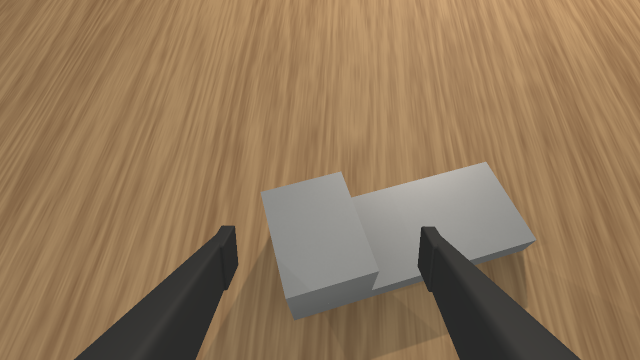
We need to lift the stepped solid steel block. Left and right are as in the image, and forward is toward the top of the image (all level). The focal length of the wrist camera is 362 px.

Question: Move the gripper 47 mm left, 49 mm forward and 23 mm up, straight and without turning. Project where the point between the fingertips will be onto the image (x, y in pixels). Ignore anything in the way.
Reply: (213, 114)

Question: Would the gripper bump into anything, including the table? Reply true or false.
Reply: false
